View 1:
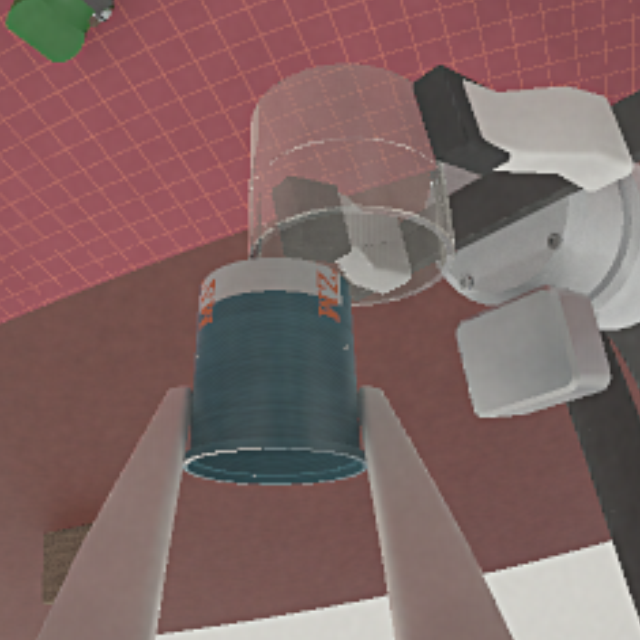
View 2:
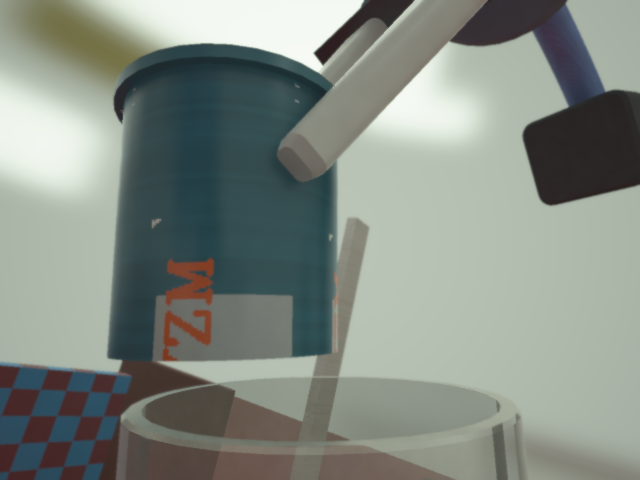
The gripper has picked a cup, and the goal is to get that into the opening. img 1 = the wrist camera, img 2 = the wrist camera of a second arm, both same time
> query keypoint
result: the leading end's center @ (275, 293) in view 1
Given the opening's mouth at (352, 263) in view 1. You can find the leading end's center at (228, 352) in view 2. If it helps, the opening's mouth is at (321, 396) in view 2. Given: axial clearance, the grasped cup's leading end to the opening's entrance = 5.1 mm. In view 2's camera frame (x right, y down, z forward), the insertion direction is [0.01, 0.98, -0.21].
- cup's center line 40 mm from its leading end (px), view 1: (275, 466)
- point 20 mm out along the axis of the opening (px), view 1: (356, 345)
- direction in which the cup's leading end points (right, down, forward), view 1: [0.00, -0.96, 0.29]
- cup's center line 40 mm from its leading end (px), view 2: (236, 119)
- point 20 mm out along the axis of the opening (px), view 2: (319, 244)
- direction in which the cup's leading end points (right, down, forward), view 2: [0.01, 0.98, -0.21]
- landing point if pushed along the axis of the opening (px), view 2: (227, 386)
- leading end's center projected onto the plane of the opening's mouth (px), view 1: (275, 274)
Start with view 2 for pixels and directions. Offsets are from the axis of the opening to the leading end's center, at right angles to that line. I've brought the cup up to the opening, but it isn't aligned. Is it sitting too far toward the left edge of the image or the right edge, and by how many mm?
The left edge, 13.1 mm
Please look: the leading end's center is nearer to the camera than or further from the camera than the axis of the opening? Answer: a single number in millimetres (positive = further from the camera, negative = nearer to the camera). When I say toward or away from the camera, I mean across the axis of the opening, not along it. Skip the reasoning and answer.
12.5
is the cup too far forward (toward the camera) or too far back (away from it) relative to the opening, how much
too far back, 12.5 mm
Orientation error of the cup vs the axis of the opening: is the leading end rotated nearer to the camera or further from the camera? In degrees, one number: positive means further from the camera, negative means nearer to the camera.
0
